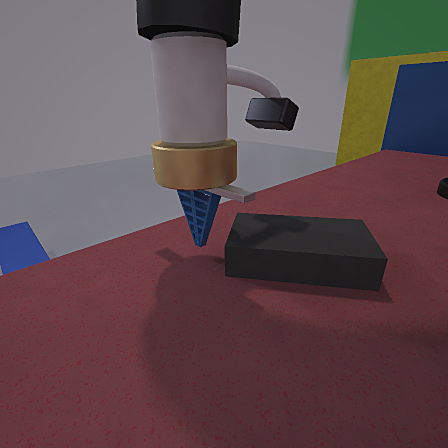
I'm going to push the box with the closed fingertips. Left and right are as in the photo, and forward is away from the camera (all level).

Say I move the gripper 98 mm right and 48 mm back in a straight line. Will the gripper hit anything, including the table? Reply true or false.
true
